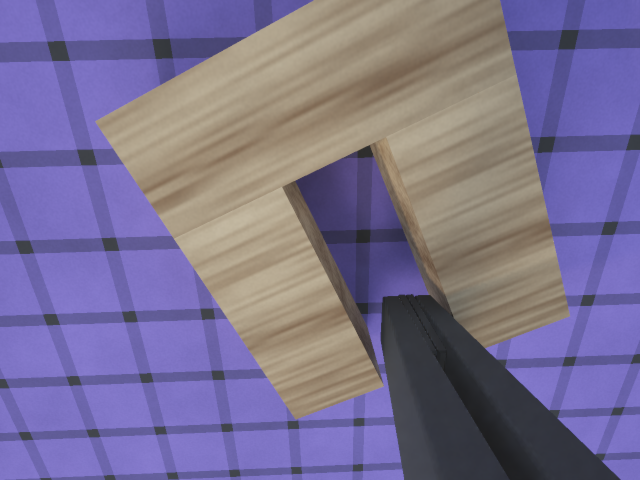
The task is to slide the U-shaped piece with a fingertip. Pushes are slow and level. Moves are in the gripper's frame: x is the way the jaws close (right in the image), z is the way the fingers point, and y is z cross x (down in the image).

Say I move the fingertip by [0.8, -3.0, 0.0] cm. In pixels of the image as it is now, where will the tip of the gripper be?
[439, 221]

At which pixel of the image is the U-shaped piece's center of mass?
[350, 203]

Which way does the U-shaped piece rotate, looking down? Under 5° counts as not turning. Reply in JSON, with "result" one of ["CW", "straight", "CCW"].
{"result": "CCW"}
